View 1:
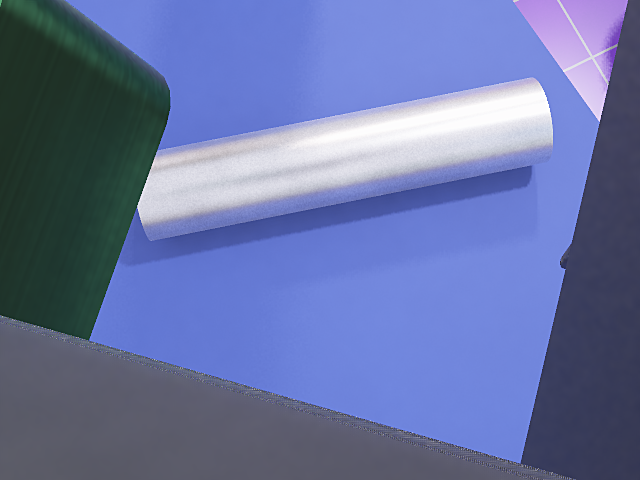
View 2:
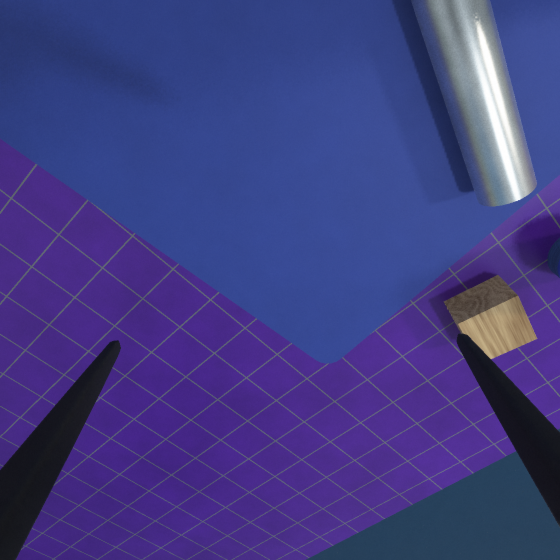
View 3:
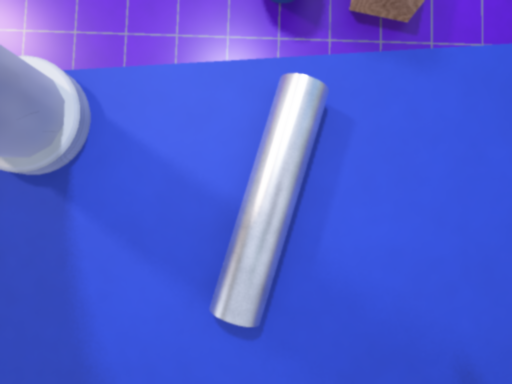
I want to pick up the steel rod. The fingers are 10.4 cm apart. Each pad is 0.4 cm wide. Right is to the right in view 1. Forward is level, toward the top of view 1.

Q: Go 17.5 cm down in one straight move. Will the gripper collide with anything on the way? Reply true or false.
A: false
